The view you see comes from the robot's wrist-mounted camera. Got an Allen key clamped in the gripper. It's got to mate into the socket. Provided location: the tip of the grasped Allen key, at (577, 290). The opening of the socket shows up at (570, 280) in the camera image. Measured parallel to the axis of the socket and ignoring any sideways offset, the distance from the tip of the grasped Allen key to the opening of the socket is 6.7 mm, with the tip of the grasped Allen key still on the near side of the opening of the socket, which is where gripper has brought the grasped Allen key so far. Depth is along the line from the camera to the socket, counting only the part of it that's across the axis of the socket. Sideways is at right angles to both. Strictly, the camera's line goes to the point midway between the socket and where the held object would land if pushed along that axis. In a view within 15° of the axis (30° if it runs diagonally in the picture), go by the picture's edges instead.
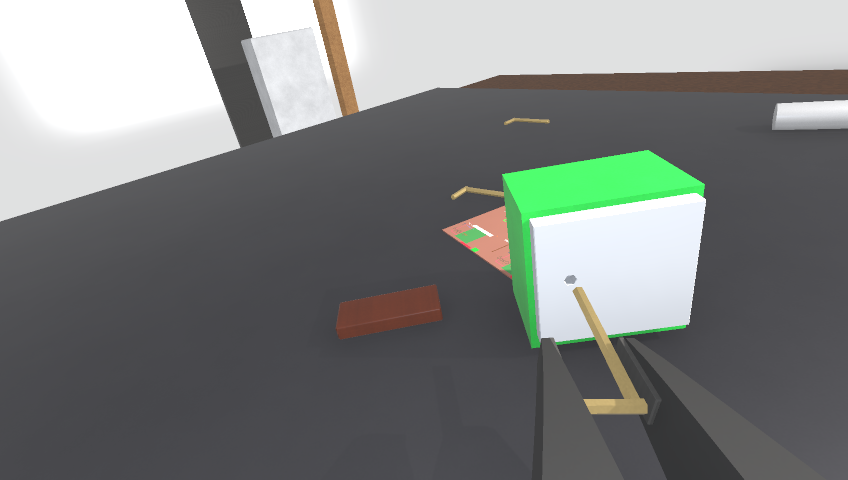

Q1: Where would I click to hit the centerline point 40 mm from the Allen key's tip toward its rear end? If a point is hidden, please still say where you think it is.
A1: (624, 383)
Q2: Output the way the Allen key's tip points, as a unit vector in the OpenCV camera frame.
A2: [-0.01, -0.52, 0.85]
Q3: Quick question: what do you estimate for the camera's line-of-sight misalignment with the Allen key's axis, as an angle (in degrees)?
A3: 42°
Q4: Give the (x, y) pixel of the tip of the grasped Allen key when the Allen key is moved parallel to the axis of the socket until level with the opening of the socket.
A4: (572, 279)
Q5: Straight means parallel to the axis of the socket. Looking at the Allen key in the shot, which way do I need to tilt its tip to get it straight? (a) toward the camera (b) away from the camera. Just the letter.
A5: b
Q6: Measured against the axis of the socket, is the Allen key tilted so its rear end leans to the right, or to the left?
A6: Left
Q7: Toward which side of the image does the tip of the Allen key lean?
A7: Right
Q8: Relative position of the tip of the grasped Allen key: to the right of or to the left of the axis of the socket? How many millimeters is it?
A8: Right, 0.5 mm
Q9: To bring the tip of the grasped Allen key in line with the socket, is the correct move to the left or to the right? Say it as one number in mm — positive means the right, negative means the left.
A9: -0.5
